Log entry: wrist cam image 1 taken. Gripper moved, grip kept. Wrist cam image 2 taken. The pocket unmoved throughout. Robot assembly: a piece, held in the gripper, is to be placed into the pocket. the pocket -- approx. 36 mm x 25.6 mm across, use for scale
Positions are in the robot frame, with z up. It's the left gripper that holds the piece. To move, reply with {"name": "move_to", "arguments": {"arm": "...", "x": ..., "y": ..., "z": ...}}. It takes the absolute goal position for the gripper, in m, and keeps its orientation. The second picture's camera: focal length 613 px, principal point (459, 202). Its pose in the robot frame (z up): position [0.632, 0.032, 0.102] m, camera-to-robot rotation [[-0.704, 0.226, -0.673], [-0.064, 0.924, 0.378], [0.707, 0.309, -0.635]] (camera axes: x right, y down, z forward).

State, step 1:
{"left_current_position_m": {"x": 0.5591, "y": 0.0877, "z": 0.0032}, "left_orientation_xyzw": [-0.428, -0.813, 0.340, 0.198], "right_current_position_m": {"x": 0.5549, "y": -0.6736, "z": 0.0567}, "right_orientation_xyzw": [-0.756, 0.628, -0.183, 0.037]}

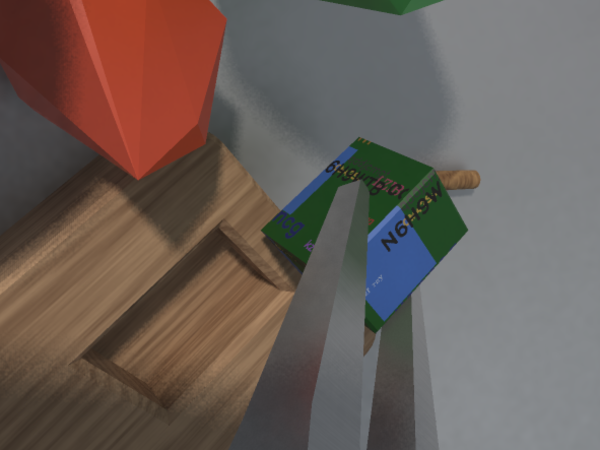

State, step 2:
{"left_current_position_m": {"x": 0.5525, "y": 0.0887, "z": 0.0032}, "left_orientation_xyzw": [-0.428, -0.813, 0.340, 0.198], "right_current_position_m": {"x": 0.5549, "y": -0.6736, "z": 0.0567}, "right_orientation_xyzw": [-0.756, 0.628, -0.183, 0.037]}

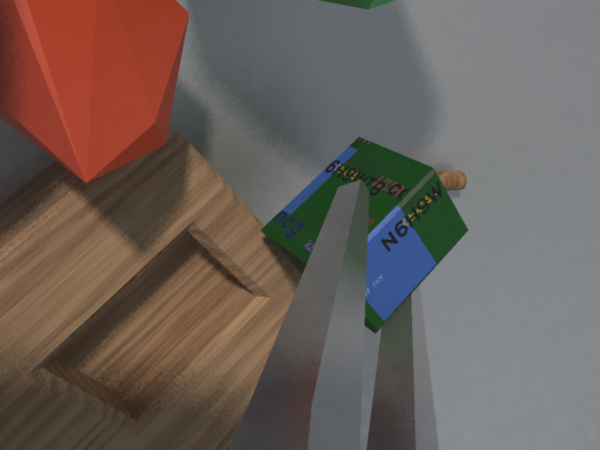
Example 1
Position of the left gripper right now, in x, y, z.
{"x": 0.5525, "y": 0.0887, "z": 0.0032}
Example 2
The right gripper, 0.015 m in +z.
{"name": "move_to", "arguments": {"arm": "right", "x": 0.5549, "y": -0.6736, "z": 0.0717}}
